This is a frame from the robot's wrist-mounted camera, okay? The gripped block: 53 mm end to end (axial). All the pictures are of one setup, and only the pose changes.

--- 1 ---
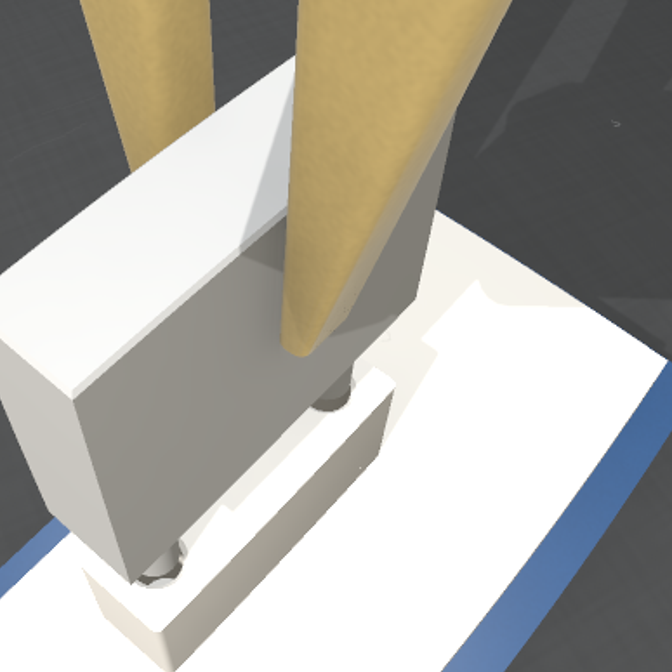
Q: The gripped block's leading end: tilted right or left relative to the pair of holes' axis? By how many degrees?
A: 0 deg

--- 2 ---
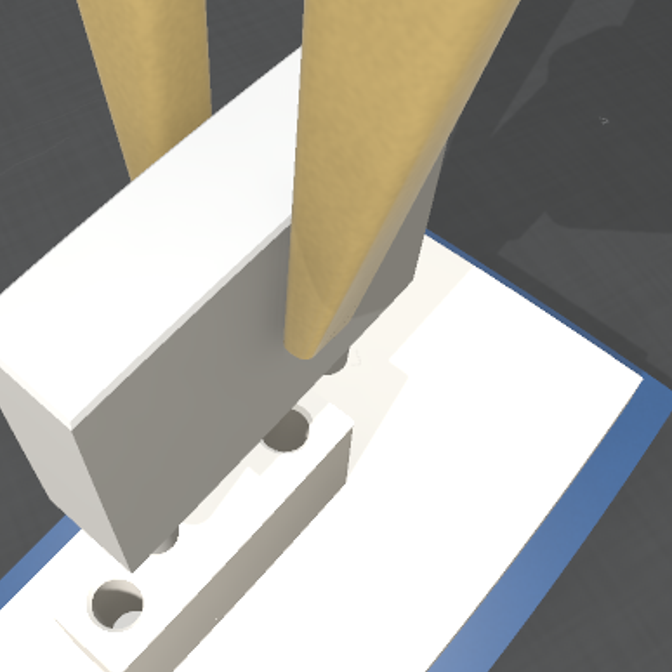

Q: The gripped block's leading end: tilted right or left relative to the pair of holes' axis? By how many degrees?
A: left, 2 deg

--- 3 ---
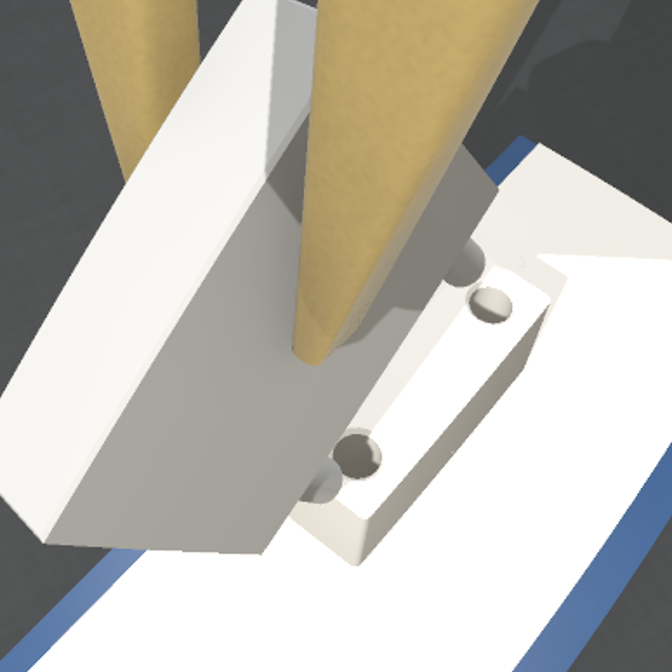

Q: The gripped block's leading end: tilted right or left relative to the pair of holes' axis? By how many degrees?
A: right, 23 deg

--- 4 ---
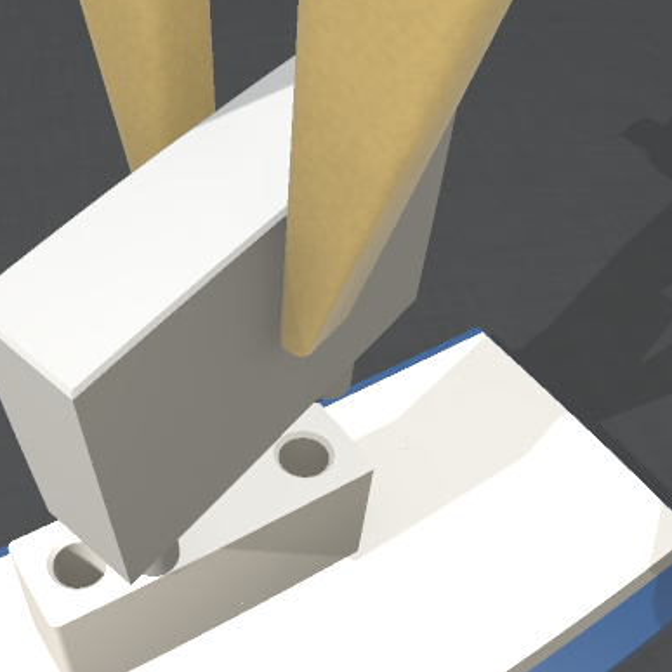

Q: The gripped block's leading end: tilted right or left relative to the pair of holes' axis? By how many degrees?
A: right, 1 deg

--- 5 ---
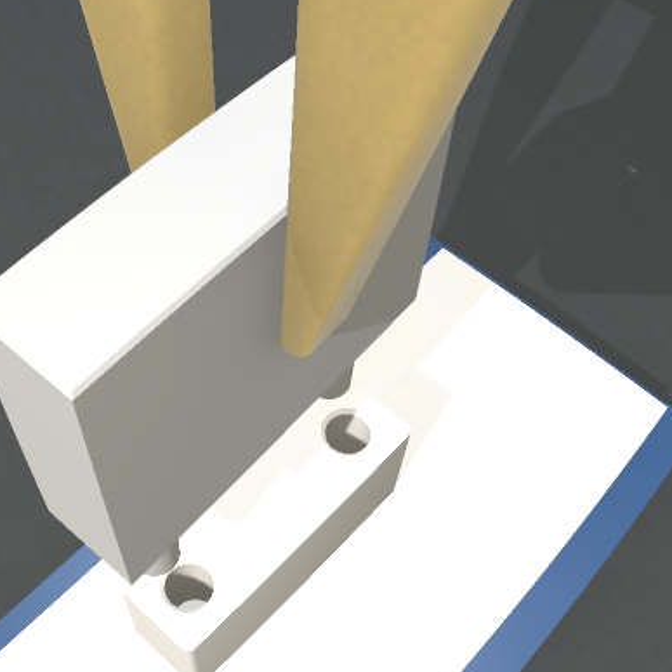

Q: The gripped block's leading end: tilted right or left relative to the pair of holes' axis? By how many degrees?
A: 0 deg

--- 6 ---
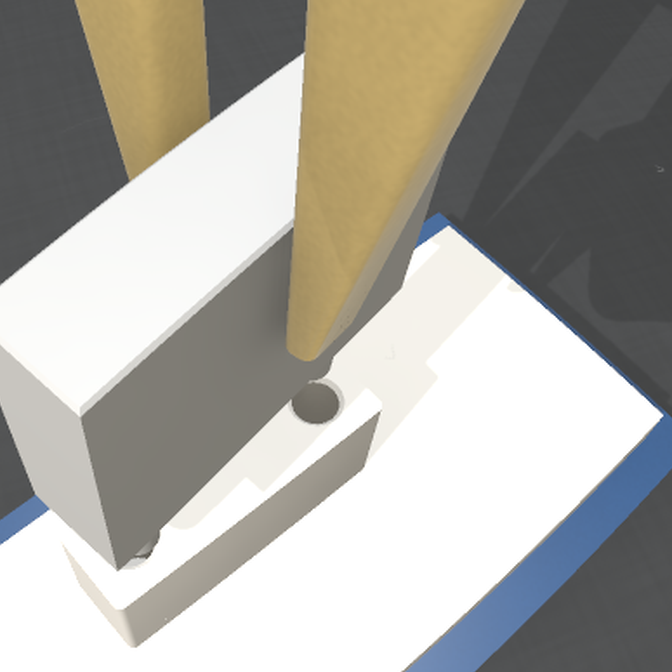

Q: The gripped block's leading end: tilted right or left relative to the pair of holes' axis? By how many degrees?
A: left, 2 deg

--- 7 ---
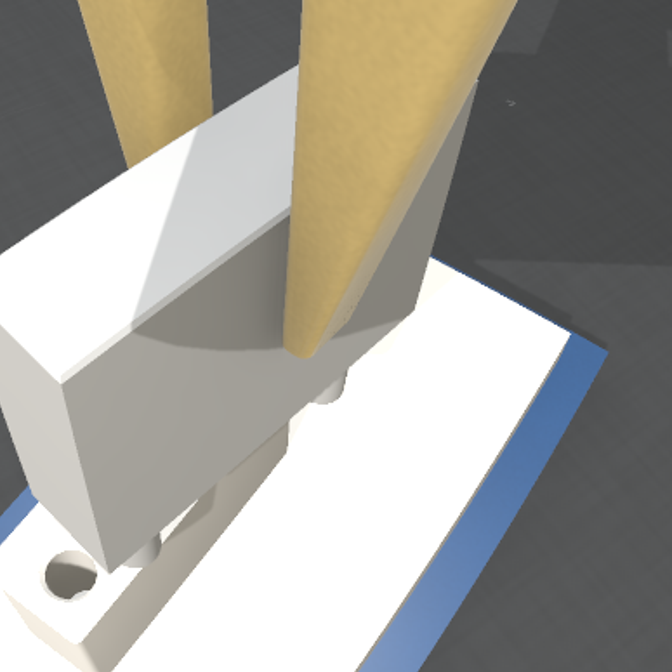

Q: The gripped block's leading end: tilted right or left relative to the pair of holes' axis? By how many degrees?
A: left, 2 deg

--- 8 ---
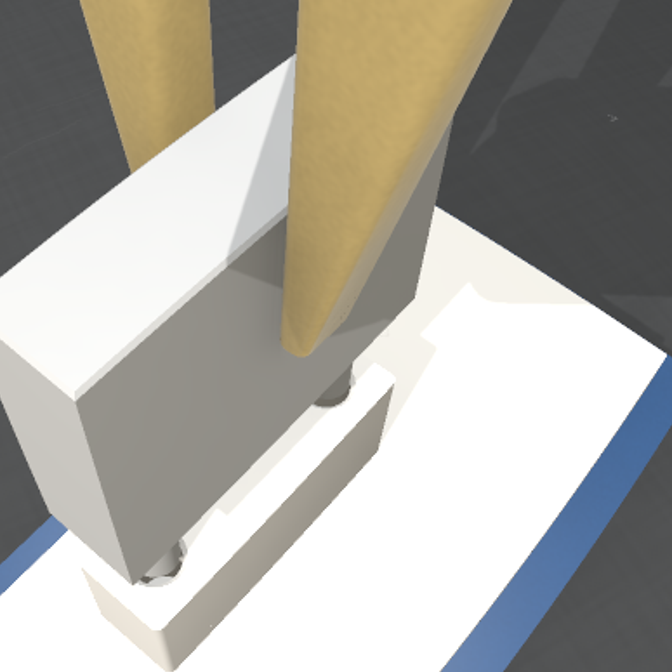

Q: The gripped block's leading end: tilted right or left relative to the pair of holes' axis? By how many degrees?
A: 0 deg
